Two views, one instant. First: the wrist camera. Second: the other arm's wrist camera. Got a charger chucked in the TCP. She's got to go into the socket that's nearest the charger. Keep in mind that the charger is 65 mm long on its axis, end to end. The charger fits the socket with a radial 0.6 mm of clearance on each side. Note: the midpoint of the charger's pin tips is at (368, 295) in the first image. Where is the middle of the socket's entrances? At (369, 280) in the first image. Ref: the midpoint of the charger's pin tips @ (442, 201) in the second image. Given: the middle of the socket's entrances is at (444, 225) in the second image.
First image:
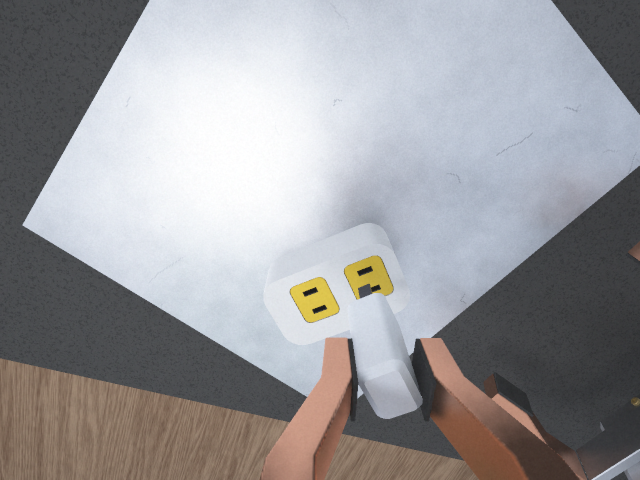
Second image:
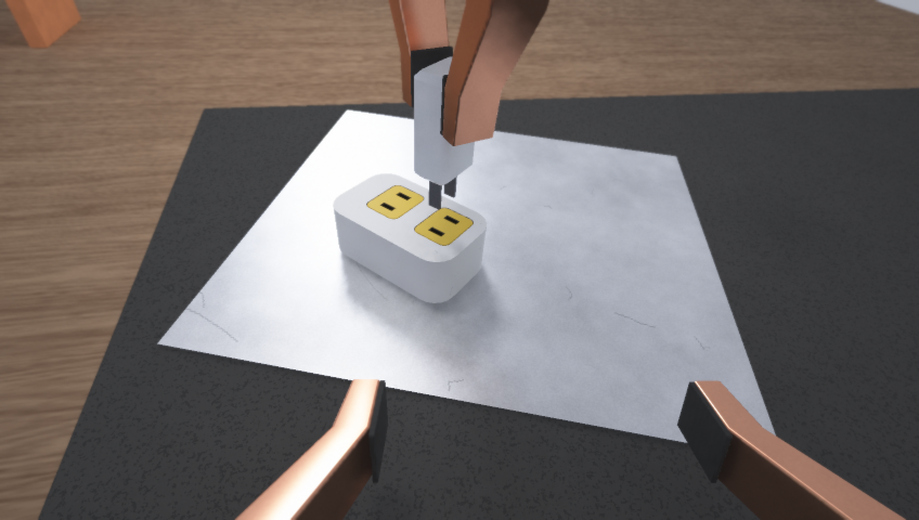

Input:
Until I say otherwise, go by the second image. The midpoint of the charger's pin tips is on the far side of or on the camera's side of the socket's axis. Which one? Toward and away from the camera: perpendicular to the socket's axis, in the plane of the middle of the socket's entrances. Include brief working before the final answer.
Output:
The second image: tip at (442, 201), socket at (444, 225)
The first image: tip at (368, 295), socket at (369, 280)
Let g be the gap along the axis, d the offset away from the second image's camera, and s the offset to the right in the second image
s ≈ -1.7 mm
In the second image it looks 11.8 mm out along the axis: 0.78 g + 0.62 d = 11.8
In the first image it looks 7.7 mm out along the axis: 0.53 g - 0.61 d - 0.59 s = 7.7
Solving: g = 14.1 mm, d = 1.3 mm
=> far side

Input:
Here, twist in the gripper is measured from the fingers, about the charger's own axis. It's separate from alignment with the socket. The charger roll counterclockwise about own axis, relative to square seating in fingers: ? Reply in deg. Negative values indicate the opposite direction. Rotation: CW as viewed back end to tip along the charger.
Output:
+27

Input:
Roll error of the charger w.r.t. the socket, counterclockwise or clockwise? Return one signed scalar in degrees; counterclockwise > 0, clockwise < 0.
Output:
+2

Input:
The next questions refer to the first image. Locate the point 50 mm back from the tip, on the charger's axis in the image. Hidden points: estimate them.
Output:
(384, 366)

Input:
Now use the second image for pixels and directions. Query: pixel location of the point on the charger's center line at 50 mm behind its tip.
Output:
(447, 103)

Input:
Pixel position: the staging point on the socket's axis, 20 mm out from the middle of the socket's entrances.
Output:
(446, 192)

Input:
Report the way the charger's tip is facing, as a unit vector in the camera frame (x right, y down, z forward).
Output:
[-0.07, 0.74, 0.67]

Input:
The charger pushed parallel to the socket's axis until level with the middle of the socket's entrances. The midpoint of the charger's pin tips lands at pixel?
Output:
(441, 224)

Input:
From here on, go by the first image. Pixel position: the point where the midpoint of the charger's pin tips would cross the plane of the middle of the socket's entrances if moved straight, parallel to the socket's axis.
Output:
(365, 281)

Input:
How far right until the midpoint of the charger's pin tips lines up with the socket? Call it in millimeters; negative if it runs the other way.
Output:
+2.1

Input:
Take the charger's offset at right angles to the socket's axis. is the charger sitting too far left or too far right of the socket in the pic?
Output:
too far left
